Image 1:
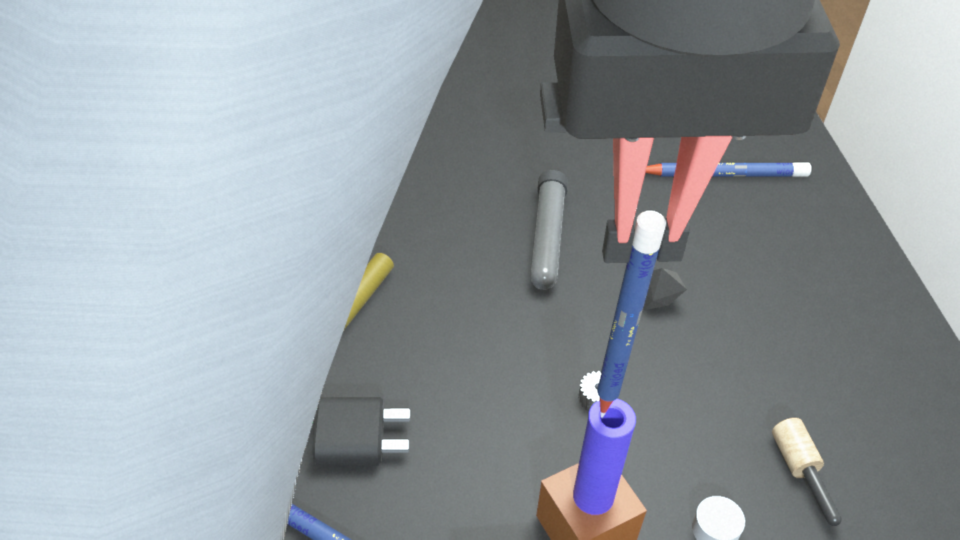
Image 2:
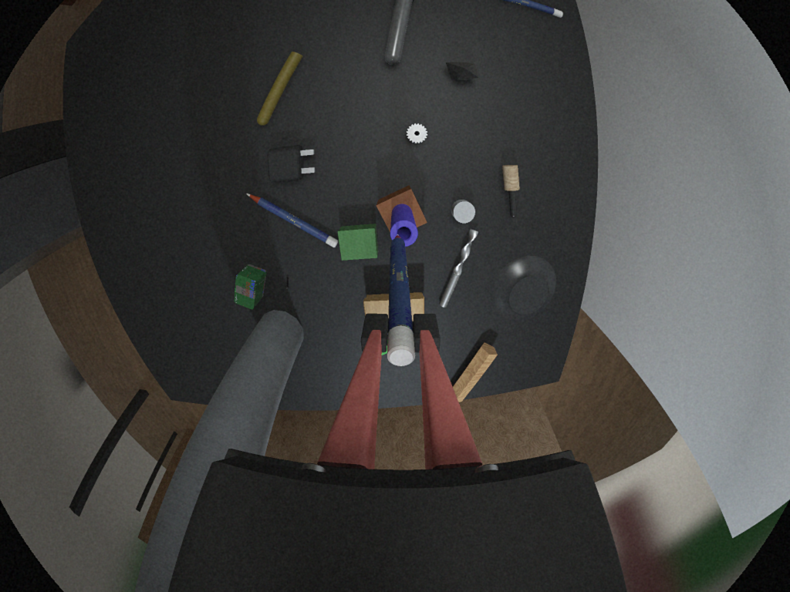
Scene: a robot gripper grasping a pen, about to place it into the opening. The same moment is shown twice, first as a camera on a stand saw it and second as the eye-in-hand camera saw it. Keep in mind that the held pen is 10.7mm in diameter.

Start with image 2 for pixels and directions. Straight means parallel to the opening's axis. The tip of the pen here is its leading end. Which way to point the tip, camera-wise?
Away from the camera.

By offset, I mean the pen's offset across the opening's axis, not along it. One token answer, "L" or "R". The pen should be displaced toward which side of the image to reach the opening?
R
